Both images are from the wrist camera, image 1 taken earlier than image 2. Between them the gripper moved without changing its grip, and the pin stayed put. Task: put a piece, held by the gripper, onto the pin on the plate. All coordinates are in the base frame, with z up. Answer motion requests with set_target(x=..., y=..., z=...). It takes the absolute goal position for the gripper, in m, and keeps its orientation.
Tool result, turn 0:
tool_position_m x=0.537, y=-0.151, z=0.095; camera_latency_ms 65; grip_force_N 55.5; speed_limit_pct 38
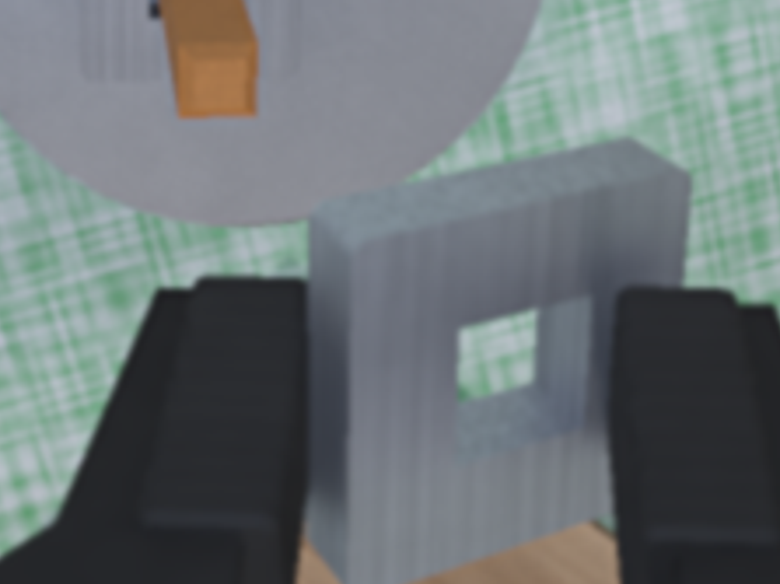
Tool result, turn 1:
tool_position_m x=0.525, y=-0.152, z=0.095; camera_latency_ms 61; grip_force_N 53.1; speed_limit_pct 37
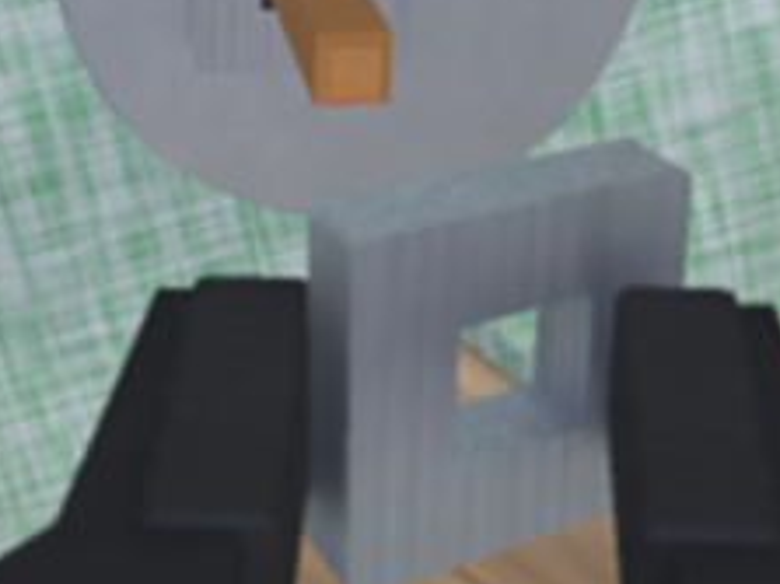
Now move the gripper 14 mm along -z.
set_target(x=0.525, y=-0.152, z=0.081)
